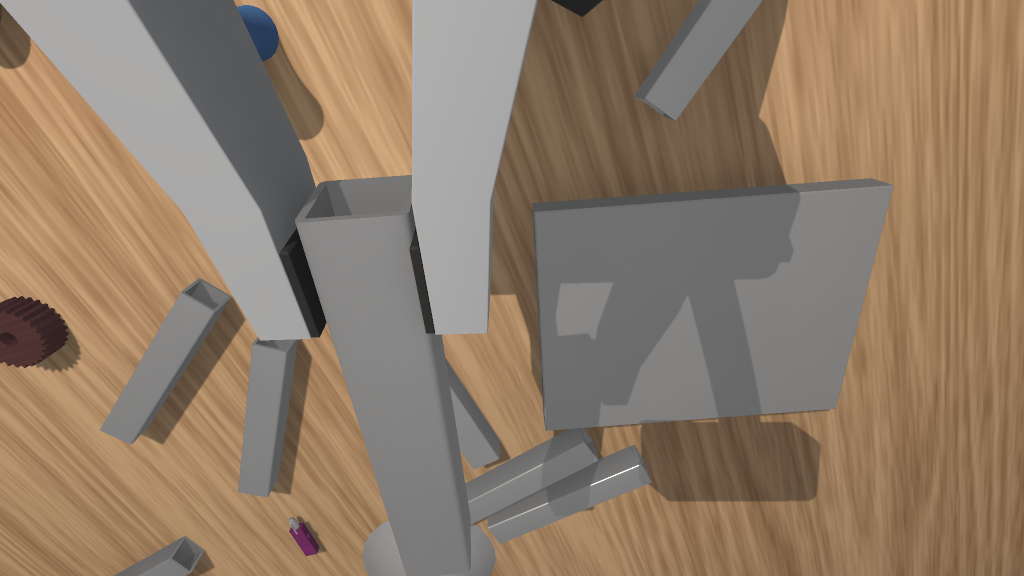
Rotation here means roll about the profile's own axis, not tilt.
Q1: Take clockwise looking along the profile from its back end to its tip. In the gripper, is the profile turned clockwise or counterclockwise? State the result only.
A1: counterclockwise
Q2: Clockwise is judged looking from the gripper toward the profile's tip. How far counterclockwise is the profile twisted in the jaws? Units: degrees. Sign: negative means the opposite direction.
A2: 4.9
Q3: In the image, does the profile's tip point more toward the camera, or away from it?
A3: away
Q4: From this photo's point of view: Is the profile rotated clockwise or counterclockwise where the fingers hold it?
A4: counterclockwise
